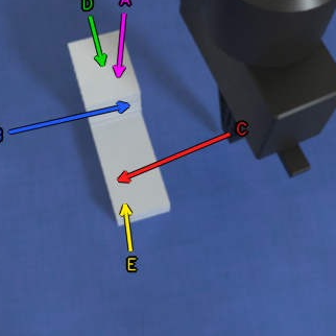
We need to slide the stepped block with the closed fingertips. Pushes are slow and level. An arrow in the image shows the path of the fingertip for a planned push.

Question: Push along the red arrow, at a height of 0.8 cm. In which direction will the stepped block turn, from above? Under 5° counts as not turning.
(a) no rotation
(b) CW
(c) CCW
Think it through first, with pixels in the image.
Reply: The push goes from [228, 134] to [119, 179].
In the image, it goes mostly left.
The center of mass is at [113, 111]. Projected to the push's height, it's at [115, 118].
The push's line passes below the center of mass.
Pushing left, below the center of mass, turns it clockwise.
Answer: b
